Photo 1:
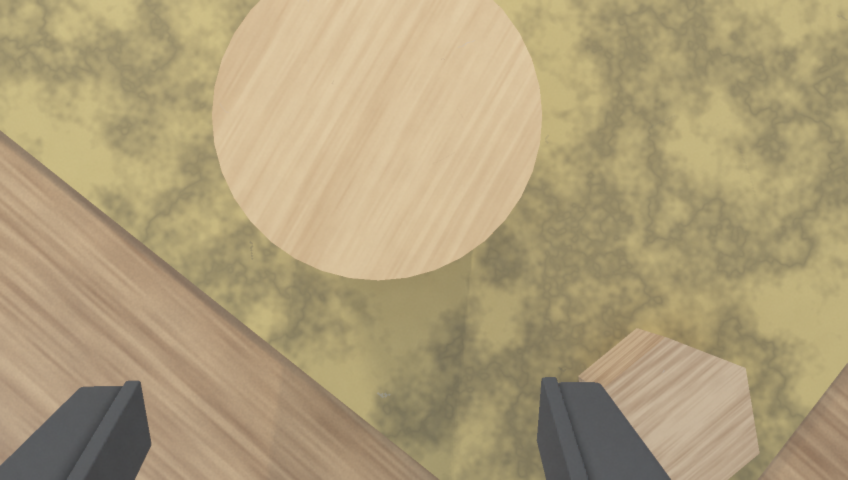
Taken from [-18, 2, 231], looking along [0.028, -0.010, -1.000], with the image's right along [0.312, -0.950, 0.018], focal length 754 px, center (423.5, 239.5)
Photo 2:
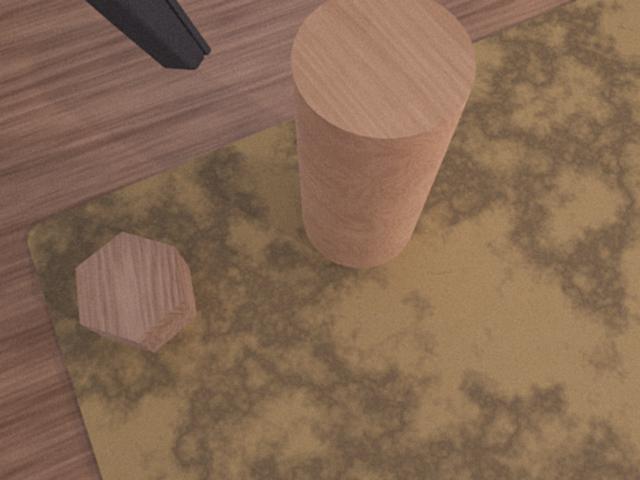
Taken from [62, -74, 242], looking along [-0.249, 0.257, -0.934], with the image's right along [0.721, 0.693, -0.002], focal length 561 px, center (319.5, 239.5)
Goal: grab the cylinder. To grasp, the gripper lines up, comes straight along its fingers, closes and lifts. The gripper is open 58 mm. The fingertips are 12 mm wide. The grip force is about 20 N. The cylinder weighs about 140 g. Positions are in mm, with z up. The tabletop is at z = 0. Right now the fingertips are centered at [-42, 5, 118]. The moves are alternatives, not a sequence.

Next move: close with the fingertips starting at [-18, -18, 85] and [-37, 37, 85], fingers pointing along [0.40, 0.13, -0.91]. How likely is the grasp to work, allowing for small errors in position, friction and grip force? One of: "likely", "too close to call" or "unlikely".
unlikely

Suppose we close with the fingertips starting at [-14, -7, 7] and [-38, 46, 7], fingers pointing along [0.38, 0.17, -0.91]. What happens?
A finger hits the cylinder on the way in.

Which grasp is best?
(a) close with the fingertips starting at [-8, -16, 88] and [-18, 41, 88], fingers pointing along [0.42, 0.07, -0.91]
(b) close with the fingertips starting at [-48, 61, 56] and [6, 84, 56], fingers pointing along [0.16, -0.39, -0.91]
(a)

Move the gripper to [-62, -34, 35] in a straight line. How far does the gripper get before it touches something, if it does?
All the way
